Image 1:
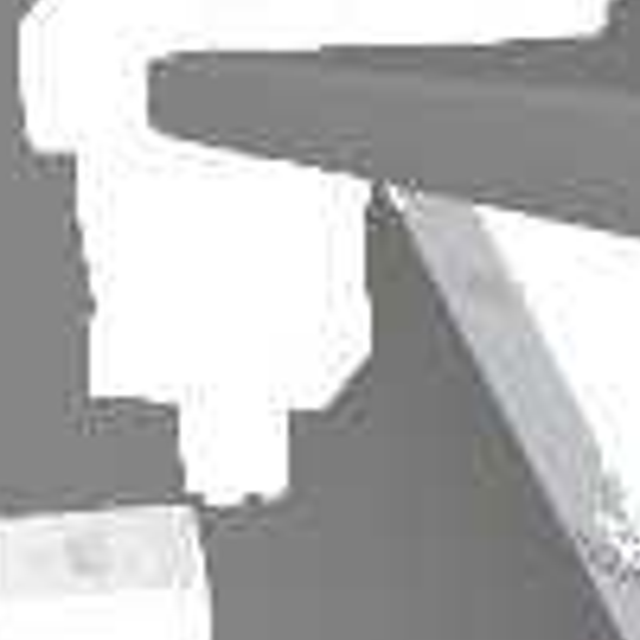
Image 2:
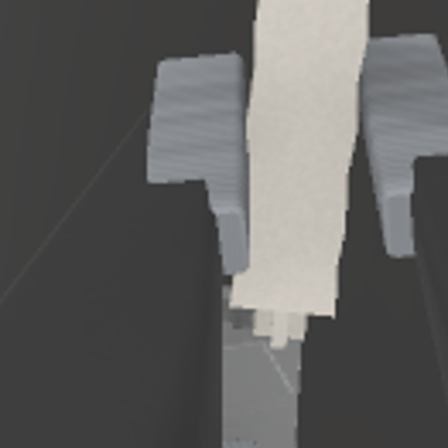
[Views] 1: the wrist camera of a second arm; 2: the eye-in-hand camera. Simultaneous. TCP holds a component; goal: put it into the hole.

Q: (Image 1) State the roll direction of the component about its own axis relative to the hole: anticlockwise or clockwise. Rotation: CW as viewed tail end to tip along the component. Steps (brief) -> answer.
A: Across its tip, its midline runs from [189, 483] to [285, 491]
Matched to the hole, that would run from [187, 490] to [286, 484]
So it's rolled about 22° clockwise
Final answer: Clockwise

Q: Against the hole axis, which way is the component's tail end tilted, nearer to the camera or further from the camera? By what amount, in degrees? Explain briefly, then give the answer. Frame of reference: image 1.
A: If it were straight, the component would be seen about 67° from end-on
It's seen about 69° from end-on
Its tail end leans 69 - 67 = 2° further from the camera, so its tip points nearer to the camera
Final answer: Further, 2°

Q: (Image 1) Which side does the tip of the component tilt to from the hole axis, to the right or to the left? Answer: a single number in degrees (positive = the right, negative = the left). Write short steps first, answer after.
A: Tip at [237, 487]
10 mm back along its center line: [231, 324]
If it were straight, that would be at [227, 326]
The difference has a component of 4.6 px to the right
At about 17.45 px/mm, that's 4.6 / 17.45 = 0.3 mm
Its tail end leans asin(0.3 / 10) = 2° that way, so its tip points to the left
Final answer: -2

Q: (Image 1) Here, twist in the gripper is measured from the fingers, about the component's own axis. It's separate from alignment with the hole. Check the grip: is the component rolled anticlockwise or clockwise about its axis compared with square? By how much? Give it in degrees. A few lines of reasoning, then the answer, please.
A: Across its tip, its midline runs from [189, 483] to [285, 491]
Square in the fingers, that would run from [188, 484] to [285, 489]
So it's rolled about 4° clockwise
Final answer: Clockwise, 4°

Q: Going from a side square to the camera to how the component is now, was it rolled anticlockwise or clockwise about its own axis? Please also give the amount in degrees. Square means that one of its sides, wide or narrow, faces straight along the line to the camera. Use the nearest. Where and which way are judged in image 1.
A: Can't tell exactly from this view: probably between 24° clockwise and 7° anticlockwise. I'd look again from closer, or from another side.

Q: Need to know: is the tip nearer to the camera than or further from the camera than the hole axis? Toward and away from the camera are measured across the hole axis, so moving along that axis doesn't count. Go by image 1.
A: Further

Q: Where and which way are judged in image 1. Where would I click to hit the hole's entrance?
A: [90, 552]

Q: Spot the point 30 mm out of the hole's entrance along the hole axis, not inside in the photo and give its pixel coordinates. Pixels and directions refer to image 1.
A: [47, 44]

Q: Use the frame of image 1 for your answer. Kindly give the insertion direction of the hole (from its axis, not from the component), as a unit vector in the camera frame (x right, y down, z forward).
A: [0.08, 0.92, 0.39]

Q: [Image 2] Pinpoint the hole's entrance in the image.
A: [236, 313]

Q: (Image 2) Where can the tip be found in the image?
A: [279, 333]

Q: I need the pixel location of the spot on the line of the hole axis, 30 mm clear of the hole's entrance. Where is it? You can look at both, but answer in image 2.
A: [247, 85]

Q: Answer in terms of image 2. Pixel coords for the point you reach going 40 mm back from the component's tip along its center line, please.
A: [311, 11]

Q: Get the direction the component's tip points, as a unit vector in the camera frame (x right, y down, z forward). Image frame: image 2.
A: [-0.09, 0.96, 0.27]

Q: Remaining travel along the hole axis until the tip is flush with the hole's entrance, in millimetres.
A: 2.4 mm

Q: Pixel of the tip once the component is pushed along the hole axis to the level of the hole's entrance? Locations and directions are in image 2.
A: [277, 351]

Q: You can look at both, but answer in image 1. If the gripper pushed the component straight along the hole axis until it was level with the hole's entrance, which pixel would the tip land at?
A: [239, 524]

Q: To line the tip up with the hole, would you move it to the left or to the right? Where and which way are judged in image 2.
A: Left
